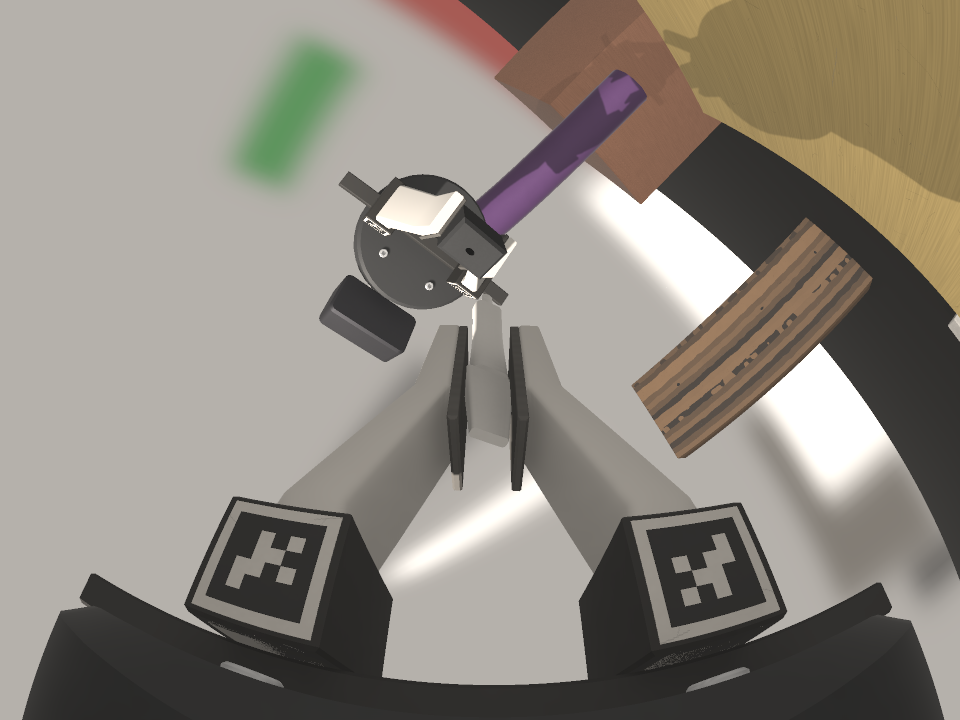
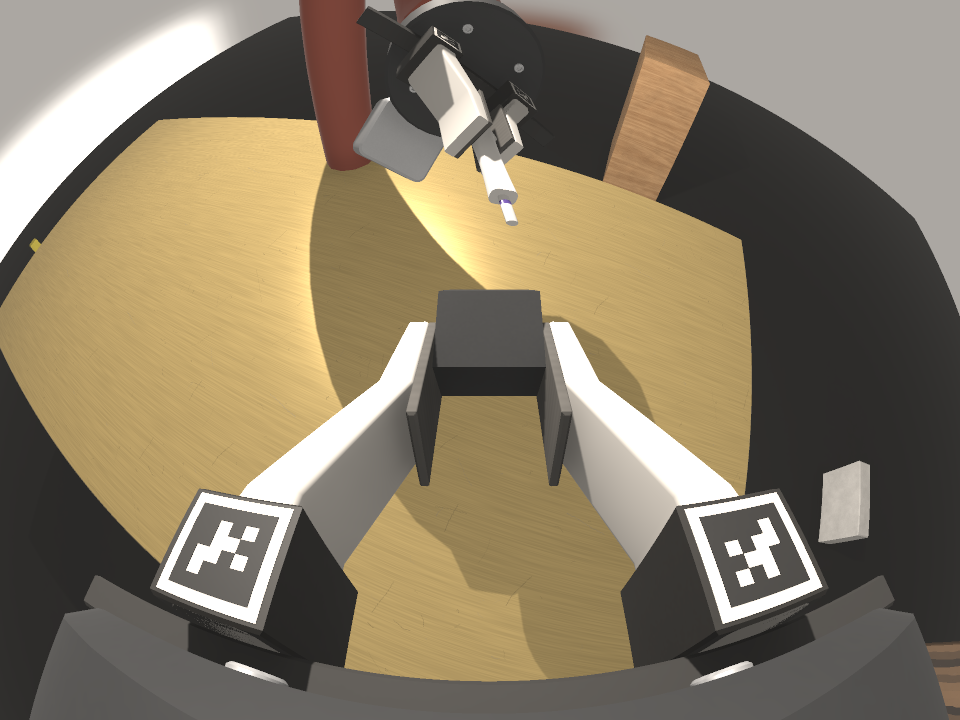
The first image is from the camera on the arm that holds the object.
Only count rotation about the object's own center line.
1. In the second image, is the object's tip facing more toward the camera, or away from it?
Toward

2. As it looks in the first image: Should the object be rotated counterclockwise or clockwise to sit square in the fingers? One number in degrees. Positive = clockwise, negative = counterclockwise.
-24

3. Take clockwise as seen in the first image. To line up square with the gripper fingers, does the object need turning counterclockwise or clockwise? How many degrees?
Counterclockwise, 24 degrees

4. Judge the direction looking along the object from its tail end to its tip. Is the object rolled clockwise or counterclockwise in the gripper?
Clockwise
